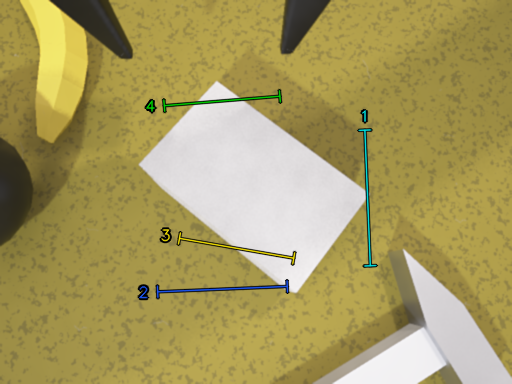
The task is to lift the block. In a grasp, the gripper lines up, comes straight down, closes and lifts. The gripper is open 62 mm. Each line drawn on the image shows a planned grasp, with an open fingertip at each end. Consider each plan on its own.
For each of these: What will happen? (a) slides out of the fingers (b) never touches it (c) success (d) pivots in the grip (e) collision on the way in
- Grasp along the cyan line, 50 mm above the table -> b
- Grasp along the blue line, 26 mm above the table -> e
